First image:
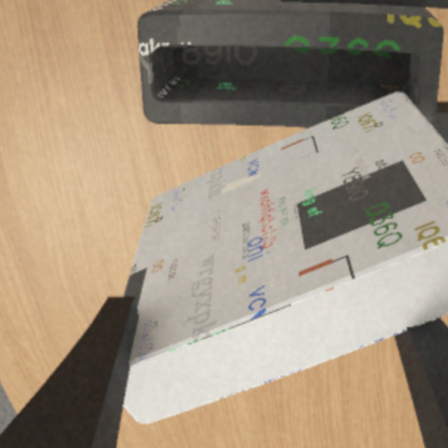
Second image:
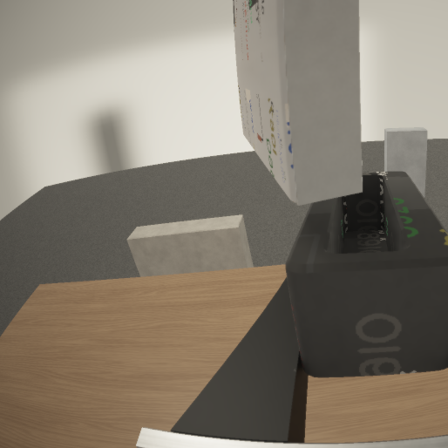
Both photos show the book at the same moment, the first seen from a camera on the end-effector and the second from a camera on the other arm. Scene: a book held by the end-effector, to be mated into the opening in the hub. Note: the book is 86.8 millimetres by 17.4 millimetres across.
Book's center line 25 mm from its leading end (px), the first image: (287, 201)
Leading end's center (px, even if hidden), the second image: (284, 153)

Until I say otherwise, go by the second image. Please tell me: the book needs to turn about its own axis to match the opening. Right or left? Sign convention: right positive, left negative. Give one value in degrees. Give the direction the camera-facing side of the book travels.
-24.3
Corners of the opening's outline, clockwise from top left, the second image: (341, 174), (382, 173), (408, 249), (325, 253)
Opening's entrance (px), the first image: (283, 75)
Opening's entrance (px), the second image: (363, 199)

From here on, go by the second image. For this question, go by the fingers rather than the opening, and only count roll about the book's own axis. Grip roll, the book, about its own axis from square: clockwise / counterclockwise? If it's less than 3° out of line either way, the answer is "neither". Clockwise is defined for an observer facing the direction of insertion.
Counterclockwise
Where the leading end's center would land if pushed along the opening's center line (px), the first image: (287, 147)
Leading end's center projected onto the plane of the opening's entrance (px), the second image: (289, 203)

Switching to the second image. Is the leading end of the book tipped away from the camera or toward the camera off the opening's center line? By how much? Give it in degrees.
8.0° away

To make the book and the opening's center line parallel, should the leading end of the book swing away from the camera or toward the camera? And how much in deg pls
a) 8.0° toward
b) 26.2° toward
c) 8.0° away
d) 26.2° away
a
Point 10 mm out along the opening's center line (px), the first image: (280, 83)
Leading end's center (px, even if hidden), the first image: (282, 167)
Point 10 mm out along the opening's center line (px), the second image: (362, 170)
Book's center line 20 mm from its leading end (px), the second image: (279, 93)

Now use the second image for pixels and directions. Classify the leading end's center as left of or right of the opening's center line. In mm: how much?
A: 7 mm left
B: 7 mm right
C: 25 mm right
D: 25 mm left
D

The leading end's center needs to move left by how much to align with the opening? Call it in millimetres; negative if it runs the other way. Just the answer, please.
-25
